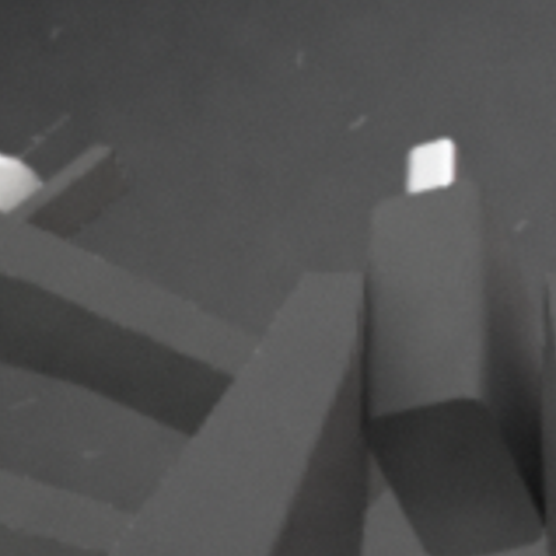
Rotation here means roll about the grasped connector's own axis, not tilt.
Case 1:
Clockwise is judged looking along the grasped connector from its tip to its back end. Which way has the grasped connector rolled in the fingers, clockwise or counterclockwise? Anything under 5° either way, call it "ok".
Clockwise
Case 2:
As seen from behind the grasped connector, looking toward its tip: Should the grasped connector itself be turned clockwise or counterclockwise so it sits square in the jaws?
Clockwise
